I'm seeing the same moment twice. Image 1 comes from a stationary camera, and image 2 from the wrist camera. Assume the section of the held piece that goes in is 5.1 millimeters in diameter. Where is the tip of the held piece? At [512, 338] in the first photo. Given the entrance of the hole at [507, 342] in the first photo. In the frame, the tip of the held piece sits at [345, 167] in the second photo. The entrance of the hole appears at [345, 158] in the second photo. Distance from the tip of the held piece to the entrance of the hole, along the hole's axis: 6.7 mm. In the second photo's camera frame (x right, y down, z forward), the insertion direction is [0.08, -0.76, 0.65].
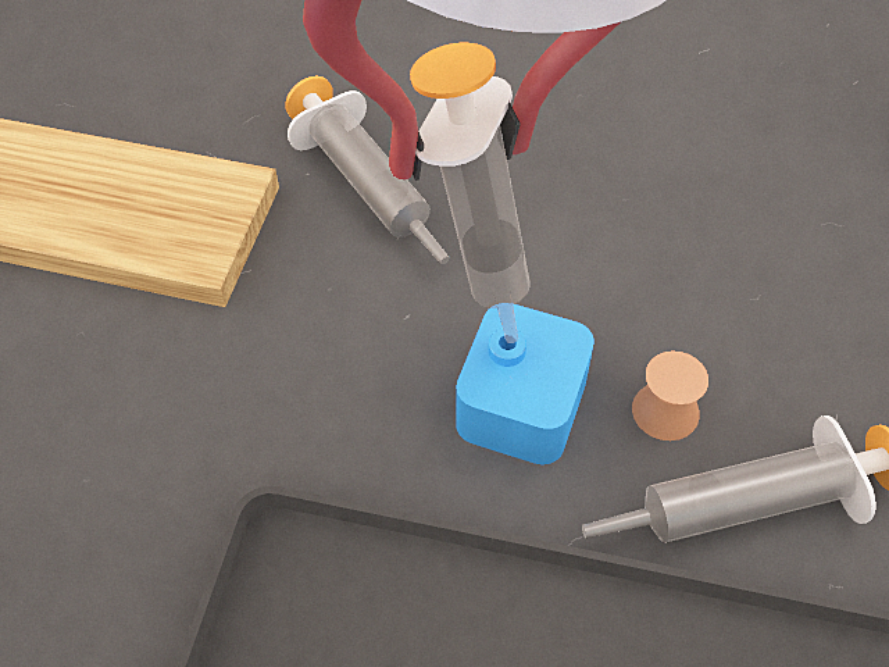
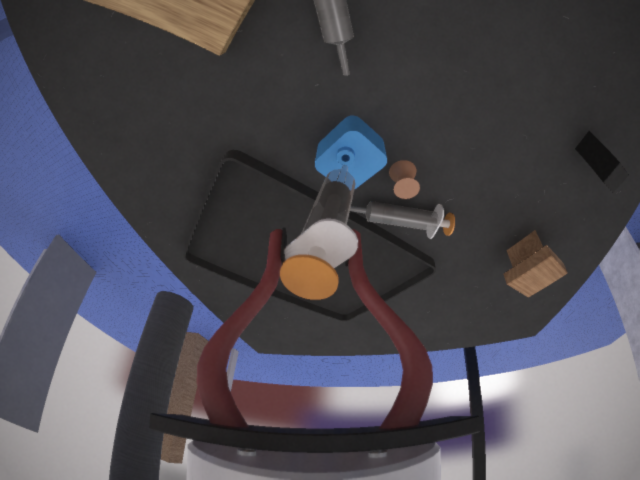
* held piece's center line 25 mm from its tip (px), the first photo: [499, 283]
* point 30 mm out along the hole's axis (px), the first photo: [512, 286]
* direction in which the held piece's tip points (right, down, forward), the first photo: [0.20, 0.67, 0.71]
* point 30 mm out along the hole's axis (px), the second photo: [345, 186]
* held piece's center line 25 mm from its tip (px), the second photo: [339, 184]
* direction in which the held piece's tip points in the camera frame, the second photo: [0.20, -0.60, 0.77]
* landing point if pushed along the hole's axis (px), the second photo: [345, 161]
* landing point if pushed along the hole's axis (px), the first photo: [511, 350]
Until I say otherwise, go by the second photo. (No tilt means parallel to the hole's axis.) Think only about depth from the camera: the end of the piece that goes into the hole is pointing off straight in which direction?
Away from the camera
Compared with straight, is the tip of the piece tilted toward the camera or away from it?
The tip is tilted 12° away from the camera.
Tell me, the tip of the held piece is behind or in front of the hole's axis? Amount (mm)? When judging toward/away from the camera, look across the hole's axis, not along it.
3.0 mm behind
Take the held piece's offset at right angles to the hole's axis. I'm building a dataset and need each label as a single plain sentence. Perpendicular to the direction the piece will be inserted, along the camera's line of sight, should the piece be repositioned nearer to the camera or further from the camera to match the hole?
It should be repositioned nearer to the camera.
